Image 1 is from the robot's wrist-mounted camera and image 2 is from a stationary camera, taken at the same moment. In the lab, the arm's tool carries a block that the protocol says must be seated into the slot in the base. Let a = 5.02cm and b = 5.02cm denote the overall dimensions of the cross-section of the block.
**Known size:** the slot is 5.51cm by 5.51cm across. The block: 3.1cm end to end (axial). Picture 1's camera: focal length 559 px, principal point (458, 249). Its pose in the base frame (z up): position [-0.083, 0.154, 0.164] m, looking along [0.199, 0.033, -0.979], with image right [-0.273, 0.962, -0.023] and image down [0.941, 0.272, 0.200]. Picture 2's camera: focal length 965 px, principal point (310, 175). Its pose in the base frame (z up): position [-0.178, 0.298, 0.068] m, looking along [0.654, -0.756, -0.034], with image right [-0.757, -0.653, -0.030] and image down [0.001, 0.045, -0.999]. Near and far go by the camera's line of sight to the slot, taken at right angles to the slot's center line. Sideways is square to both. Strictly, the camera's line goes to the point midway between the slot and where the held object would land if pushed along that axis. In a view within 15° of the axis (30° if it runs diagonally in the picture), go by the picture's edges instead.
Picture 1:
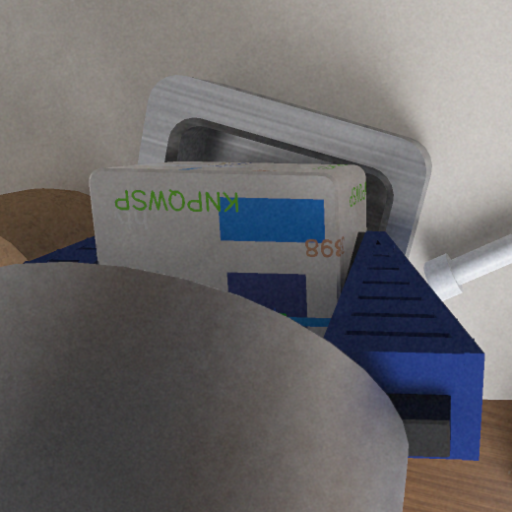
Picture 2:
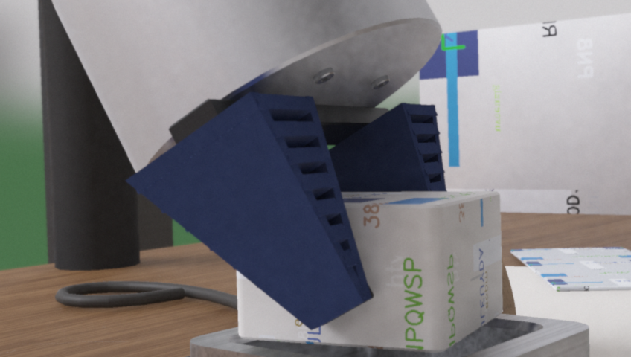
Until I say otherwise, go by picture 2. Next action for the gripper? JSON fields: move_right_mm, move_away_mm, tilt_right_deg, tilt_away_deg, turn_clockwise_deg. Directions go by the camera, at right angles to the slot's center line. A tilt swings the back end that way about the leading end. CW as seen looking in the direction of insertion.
{"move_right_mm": 2.4, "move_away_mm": 2.0, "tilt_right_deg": 0, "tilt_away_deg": 0, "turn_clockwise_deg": 15}
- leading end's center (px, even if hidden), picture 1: (271, 260)
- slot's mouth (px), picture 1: (263, 252)
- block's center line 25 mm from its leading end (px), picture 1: (231, 285)
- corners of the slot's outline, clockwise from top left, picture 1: (179, 120), (390, 180), (340, 374), (144, 320)
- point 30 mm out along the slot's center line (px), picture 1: (212, 281)
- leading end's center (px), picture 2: (376, 325)
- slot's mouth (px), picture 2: (386, 332)
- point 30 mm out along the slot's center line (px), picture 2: (383, 209)
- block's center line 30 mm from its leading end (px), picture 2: (373, 201)
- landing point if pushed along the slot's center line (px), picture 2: (376, 333)
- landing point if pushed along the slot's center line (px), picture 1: (274, 258)
